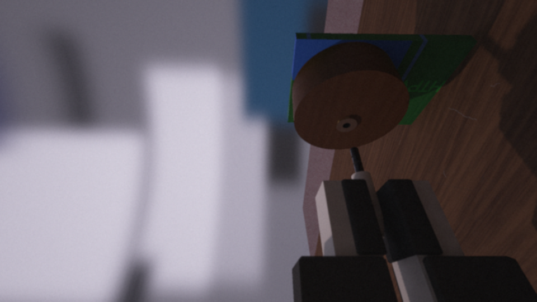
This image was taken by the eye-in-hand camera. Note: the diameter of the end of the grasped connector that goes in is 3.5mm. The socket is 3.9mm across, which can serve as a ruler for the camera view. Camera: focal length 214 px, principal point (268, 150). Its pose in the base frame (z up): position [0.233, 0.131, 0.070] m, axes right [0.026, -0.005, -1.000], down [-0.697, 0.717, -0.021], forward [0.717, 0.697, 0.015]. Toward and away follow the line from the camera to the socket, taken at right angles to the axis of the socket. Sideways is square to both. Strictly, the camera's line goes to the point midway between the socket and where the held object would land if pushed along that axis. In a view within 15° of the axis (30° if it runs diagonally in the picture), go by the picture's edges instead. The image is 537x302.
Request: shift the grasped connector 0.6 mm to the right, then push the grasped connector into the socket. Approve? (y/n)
No. That move goes the wrong way. Shift the grasped connector 0.6 mm to the left. Then push it straight in.

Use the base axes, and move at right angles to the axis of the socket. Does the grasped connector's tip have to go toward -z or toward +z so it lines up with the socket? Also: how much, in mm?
+z, 0.5 mm

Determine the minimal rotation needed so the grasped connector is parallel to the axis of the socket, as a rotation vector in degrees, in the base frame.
[0, 0, 0]
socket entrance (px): (346, 125)
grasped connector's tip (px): (353, 148)
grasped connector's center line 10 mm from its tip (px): (358, 167)
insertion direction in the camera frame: [0.03, -0.81, 0.58]
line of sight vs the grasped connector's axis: 56.2 degrees
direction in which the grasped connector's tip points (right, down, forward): [0.02, -0.81, 0.58]
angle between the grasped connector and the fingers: 1.3 degrees
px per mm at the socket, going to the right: 2.2
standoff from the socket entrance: 14.1 mm
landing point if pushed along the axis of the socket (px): (347, 125)
